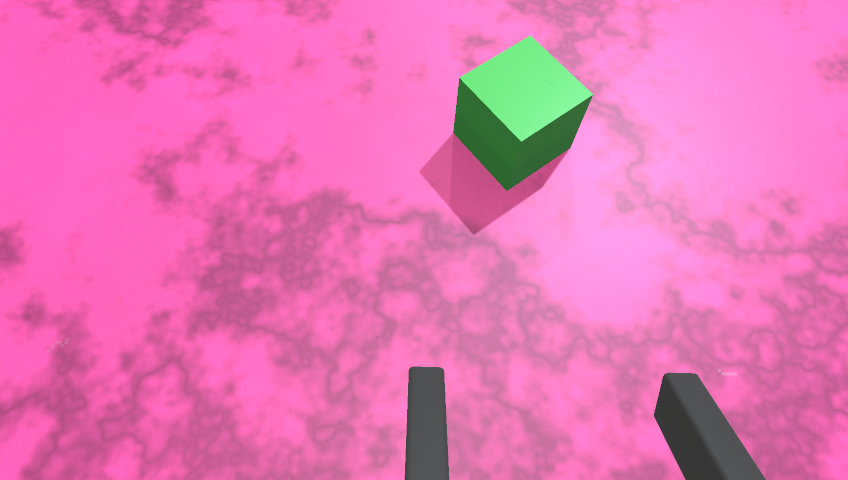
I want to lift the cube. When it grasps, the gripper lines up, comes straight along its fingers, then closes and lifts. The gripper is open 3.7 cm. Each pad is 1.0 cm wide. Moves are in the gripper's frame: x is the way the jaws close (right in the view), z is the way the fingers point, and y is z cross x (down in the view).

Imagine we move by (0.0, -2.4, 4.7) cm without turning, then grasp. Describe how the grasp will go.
The fingers miss it, and close on air.
